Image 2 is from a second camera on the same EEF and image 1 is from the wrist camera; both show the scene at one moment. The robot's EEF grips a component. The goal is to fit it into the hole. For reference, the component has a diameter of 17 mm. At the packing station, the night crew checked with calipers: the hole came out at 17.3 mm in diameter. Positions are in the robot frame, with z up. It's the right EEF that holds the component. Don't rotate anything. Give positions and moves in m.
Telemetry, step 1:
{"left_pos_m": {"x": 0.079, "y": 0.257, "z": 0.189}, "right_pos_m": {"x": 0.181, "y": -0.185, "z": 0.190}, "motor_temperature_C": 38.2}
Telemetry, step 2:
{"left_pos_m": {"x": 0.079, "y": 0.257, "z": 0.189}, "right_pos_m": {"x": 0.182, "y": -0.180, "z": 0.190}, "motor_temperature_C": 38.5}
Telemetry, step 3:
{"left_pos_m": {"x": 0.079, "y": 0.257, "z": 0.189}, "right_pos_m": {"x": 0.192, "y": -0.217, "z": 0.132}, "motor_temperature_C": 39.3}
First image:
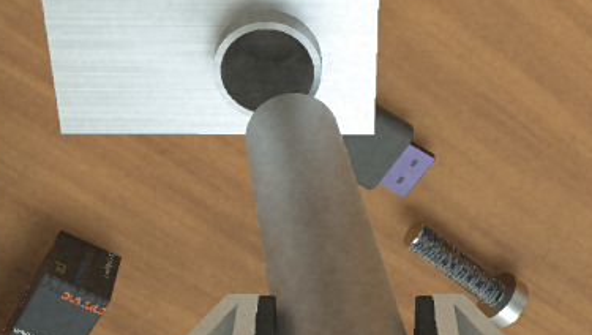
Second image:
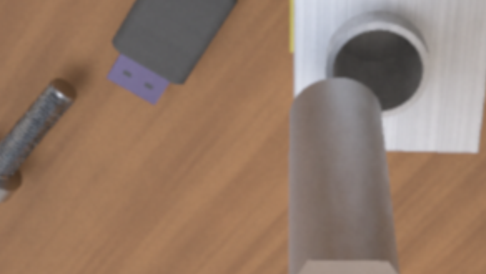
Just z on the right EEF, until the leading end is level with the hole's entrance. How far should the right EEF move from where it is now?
{"x": 0.000, "y": 0.000, "z": -0.010}
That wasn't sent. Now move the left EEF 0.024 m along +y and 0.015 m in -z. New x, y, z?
{"x": 0.079, "y": 0.281, "z": 0.174}
